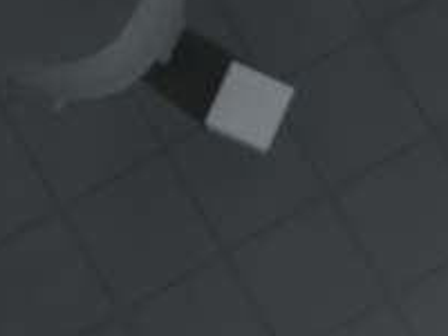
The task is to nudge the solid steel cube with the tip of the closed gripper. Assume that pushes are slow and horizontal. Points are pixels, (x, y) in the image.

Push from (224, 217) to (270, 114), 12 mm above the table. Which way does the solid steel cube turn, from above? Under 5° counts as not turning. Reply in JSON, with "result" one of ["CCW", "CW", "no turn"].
{"result": "CCW"}
